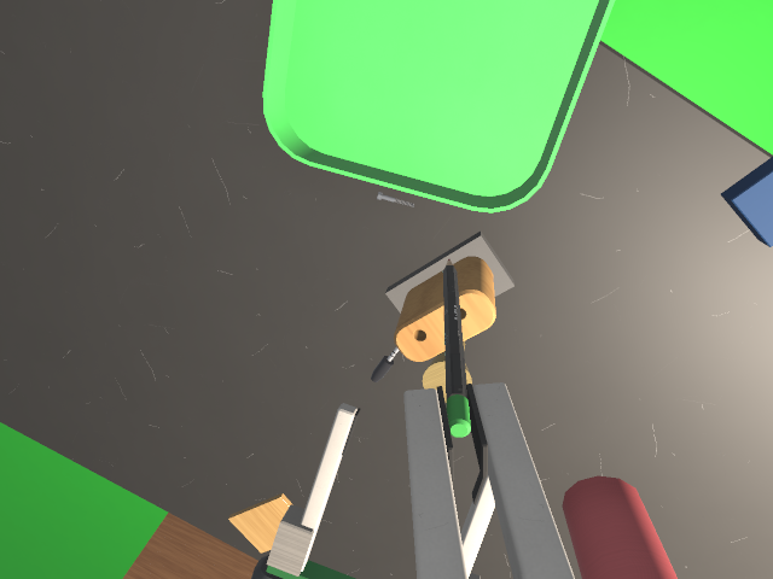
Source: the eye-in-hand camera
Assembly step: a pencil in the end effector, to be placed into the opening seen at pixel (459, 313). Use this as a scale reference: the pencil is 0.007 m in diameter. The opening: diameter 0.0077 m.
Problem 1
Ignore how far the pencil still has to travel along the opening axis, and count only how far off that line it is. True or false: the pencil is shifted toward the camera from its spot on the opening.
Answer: True
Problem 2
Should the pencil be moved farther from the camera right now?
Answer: Yes
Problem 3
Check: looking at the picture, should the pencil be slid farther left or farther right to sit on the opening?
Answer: Farther right
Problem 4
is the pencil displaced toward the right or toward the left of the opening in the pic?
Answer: toward the left
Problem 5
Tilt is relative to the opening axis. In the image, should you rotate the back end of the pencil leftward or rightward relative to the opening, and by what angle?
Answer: Leftward, 4.3°
